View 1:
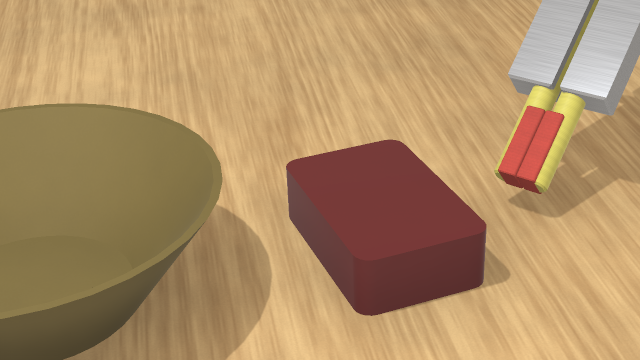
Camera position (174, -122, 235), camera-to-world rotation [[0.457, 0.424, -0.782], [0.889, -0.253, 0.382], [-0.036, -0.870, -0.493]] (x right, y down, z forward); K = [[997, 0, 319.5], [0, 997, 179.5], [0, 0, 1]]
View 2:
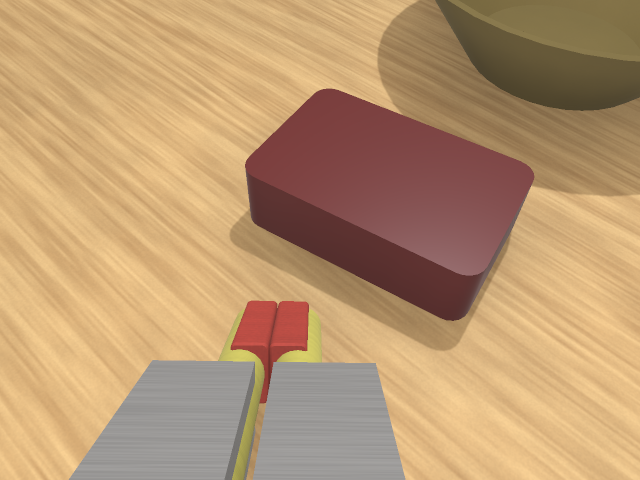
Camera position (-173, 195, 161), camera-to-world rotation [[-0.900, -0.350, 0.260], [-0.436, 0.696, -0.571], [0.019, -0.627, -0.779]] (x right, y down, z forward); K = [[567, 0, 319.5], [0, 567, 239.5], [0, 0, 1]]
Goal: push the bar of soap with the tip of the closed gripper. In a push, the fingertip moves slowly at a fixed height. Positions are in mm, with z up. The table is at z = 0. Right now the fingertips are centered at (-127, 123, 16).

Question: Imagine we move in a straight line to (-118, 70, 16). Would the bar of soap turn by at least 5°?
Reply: Yes.

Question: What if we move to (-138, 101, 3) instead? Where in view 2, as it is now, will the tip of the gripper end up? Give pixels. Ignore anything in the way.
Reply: (338, 304)

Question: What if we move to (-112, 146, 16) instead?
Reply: (190, 367)

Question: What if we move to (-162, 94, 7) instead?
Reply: (419, 309)

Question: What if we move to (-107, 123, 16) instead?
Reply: (219, 299)
